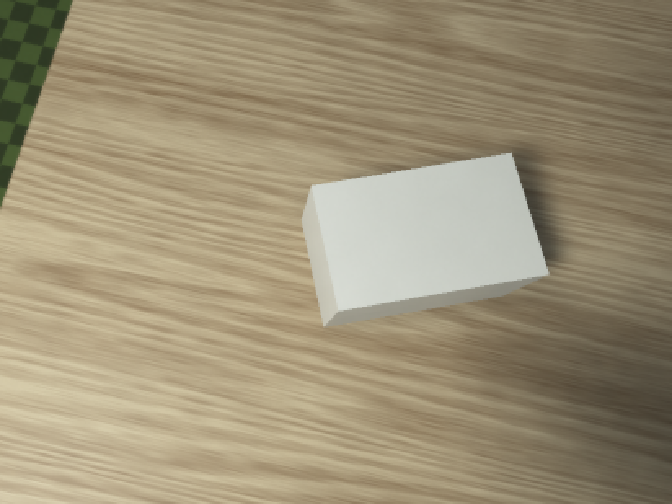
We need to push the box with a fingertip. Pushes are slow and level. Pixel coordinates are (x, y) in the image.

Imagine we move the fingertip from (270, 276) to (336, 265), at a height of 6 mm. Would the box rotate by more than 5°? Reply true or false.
false
